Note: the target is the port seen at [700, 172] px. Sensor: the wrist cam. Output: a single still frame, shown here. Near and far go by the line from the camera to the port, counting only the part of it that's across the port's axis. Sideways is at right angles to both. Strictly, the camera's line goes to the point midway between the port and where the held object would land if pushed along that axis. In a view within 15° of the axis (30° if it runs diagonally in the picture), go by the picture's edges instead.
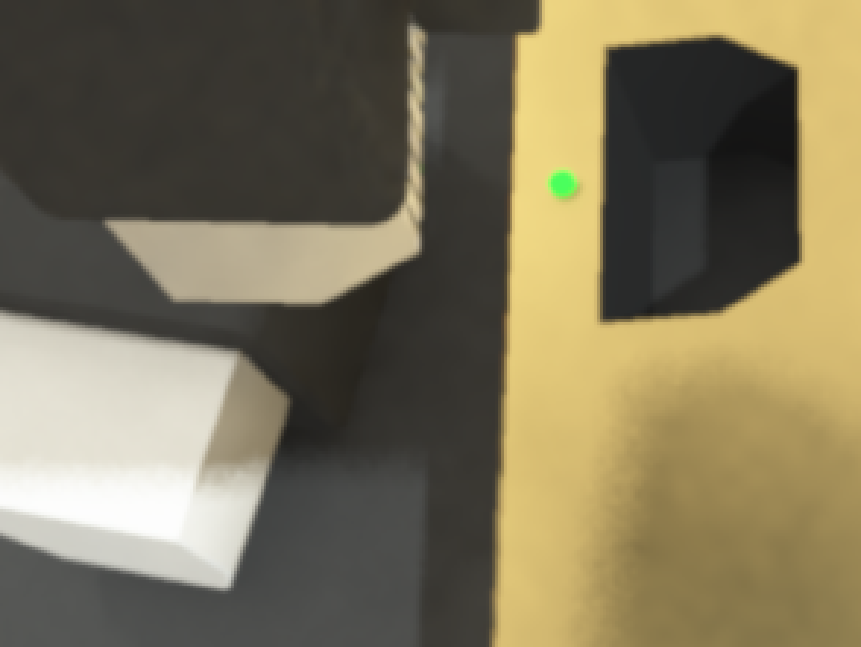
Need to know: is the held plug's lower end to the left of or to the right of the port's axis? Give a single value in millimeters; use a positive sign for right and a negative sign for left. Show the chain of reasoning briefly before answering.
Tip at x=302, y=125, port at x=700, y=172
Gap along the axis ≈ 21.0 mm
Pushed straight in, it lands at x=437, y=300
Its miss has a component of 292.2 px left
Scale that way ≈ 14.29 px/mm
Offset = 292.2 / 14.29 = 20.4 mm
Answer: -20.4
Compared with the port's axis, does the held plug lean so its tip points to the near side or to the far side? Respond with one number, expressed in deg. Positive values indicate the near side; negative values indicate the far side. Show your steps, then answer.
If it were straight, the held plug would be seen about 42° from end-on
It's seen about 28° from end-on
Its tail end leans 42 - 28 = 14° to the near side, so its tip points to the far side
Answer: -14
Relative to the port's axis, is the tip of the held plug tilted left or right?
Left
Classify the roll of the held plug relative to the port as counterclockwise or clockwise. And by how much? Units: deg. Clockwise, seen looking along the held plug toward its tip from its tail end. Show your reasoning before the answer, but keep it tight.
Across its tip, its midline runs from x=181, y=122 to x=421, y=129
Matched to the port, that would run from x=181, y=123 to x=421, y=128
So it's rolled about 0°
Answer: 0°
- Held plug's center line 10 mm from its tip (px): x=256, y=36
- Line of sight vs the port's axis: 34°
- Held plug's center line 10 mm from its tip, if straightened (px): x=215, y=13
